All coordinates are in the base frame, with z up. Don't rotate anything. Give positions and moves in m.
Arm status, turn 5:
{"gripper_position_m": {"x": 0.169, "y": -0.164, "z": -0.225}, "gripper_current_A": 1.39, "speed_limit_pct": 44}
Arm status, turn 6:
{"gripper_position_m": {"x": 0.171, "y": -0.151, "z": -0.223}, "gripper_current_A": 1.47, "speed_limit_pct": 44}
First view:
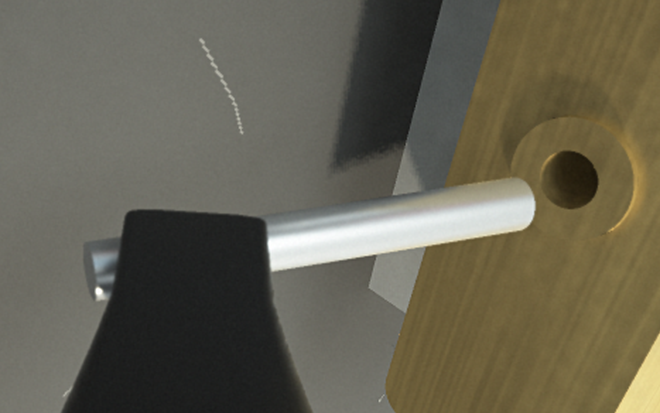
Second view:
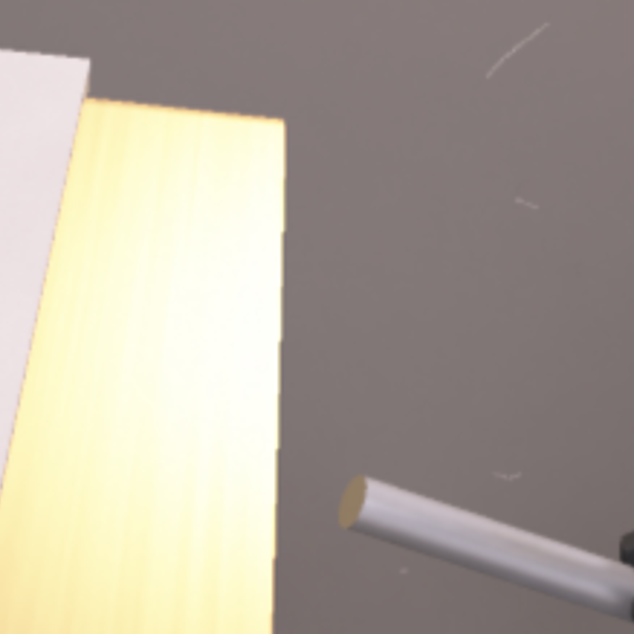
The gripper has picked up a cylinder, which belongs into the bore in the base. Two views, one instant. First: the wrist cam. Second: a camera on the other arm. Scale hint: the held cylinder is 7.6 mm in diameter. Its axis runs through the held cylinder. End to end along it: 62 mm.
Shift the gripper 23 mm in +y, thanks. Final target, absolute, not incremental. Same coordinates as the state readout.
{"x": 0.171, "y": -0.128, "z": -0.223}
